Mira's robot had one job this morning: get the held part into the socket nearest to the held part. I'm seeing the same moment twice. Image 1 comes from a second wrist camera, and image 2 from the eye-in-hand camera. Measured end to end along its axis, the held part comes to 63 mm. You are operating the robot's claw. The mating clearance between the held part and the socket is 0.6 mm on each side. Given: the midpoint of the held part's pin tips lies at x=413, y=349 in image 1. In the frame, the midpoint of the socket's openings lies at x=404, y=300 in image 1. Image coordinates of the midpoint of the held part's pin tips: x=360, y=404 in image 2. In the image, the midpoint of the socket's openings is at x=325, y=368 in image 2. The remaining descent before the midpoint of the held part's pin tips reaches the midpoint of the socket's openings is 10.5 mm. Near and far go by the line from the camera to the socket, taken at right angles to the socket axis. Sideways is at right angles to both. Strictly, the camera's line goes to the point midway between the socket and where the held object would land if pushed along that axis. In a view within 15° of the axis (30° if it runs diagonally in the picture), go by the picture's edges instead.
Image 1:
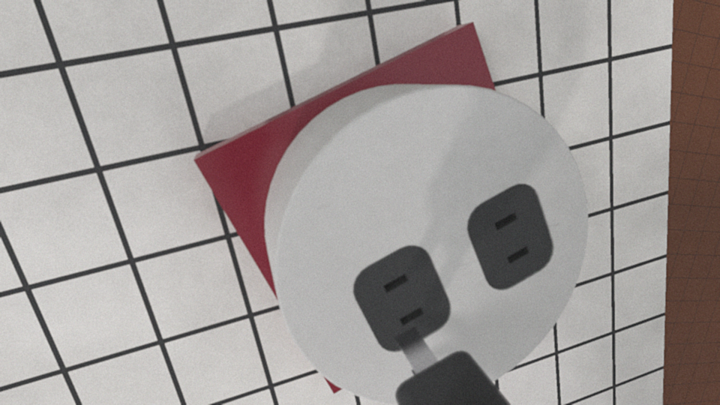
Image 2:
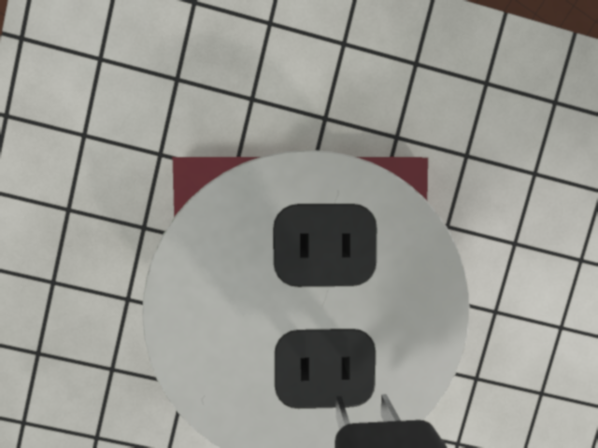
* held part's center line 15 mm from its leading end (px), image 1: x=435, y=384
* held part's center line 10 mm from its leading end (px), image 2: x=371, y=430
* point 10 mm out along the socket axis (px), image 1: x=416, y=316
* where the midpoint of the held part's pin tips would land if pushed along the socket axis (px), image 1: x=400, y=330

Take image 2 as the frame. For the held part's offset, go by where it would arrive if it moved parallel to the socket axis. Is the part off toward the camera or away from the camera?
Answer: away from the camera

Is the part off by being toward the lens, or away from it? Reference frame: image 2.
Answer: Away from the lens, 7.4 mm.
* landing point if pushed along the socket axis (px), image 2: x=353, y=384
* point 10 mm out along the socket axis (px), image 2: x=329, y=387

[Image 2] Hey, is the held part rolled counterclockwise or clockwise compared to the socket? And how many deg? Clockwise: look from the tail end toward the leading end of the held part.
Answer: 0.0 degrees

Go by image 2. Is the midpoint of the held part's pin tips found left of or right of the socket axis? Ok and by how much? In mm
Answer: 7.0 mm right
